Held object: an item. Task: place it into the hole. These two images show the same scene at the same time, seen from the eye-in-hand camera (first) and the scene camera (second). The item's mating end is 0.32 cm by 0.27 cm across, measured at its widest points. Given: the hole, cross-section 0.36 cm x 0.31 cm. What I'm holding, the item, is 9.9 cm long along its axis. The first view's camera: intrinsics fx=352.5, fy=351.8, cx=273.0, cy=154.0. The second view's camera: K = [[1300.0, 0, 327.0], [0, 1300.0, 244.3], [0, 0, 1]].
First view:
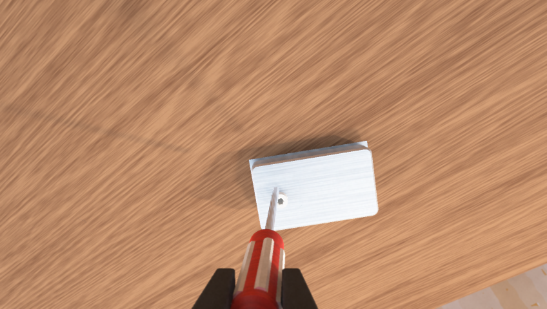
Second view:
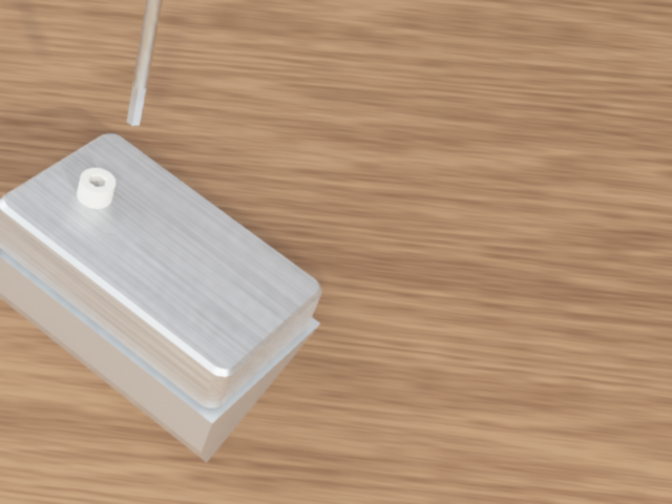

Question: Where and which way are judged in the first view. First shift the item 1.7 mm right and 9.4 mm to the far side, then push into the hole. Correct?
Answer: No. Tilt the item's tail end 4 degrees right, pivoting on its tip. Then make that move, and push it straight in.
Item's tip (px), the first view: [276, 189]
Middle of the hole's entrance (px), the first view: [280, 201]
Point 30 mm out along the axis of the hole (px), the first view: [282, 222]
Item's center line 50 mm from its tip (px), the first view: [269, 231]
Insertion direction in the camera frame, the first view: [0.00, -0.17, 0.99]
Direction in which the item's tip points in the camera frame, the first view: [0.06, -0.18, 0.98]
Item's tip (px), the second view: [133, 122]
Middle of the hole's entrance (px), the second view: [98, 180]
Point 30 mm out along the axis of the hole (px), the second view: [122, 72]
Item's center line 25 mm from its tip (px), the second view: [150, 25]
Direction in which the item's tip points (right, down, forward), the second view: [-0.23, 0.71, 0.67]
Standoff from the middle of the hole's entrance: 11.0 mm
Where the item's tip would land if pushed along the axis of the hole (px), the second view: [124, 159]
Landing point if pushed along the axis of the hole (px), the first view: [275, 183]
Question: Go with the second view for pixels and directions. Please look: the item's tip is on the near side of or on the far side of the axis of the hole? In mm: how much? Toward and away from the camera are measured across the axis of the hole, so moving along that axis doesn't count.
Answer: Far side, 8.4 mm
